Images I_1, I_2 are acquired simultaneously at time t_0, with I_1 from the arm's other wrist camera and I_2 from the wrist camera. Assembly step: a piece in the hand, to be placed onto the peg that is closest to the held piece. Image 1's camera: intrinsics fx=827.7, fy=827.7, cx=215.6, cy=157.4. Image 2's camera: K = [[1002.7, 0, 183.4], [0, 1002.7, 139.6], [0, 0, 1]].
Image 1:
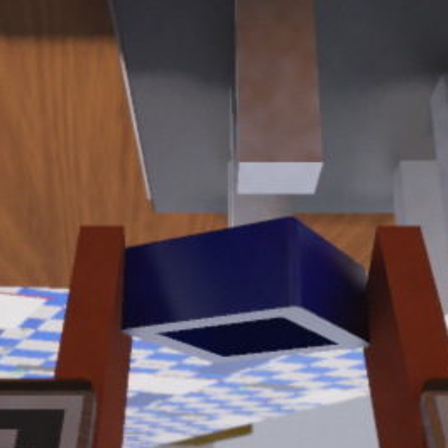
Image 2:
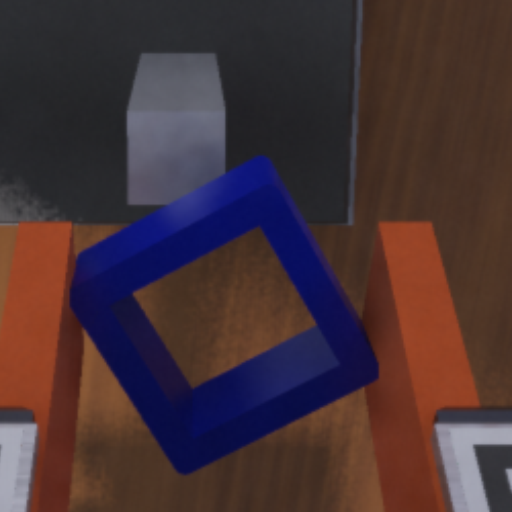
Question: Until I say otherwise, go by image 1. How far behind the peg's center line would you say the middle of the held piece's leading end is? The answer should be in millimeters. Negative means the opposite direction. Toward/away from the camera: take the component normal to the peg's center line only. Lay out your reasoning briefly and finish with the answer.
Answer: Image 1: leading end at (248, 258), peg at (278, 178)
Image 2: leading end at (221, 293), peg at (176, 159)
Let g be the gap along the axis, d the offset away from image 1's camera, and s the offset to the right in image 1
s ≈ -4.2 mm
In image 1 it looks 9.8 mm out along the axis: 0.92 g + 0.39 d + 0.01 s = 9.8
In image 2 it looks 14.2 mm out along the axis: 0.27 g - 0.96 d + 0.09 s = 14.2
Solving: g = 15.3 mm, d = -10.9 mm
Answer: -10.9

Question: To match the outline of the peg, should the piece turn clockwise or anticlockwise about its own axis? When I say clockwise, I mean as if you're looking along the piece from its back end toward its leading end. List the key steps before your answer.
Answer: Across its leading end, its midline runs from (170, 271) to (334, 243)
Matched to the peg, that would run from (156, 258) to (340, 258)
So it's rolled about 30° anticlockwise
Answer: clockwise

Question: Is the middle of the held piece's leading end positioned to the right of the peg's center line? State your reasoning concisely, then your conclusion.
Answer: Leading end at (248, 258), peg at (278, 178)
Gap along the axis ≈ 15.3 mm
Pushed straight on, it lands at (246, 147)
Its miss has a component of 30.5 px to the left
Scale that way ≈ 7.22 px/mm
Offset = 30.5 / 7.22 = 4.2 mm
Answer: no

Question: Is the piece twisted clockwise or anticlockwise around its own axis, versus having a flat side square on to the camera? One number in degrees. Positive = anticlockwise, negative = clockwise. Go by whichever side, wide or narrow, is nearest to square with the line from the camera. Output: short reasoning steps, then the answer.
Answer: Across its leading end, its midline runs from (170, 271) to (334, 243)
Square to the camera, that would run from (156, 259) to (341, 257)
So it's rolled about 27° anticlockwise
Answer: 27

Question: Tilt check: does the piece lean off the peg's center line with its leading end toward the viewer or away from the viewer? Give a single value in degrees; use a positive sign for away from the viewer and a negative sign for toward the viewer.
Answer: 0

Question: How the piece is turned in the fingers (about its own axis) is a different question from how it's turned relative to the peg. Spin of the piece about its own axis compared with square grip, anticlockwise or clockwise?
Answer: anticlockwise
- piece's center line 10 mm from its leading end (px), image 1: (250, 338)
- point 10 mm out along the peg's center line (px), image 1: (280, 245)
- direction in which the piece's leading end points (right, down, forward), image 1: [0.00, -0.91, 0.41]
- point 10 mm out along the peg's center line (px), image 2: (175, 184)
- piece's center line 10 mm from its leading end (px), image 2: (225, 335)
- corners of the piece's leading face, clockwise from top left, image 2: (72, 255), (265, 150), (367, 330), (181, 425)
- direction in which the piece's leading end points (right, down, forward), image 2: [0.00, -0.26, 0.97]
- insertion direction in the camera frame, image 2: [0.00, -0.26, 0.97]
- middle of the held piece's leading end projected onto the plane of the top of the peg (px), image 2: (216, 242)
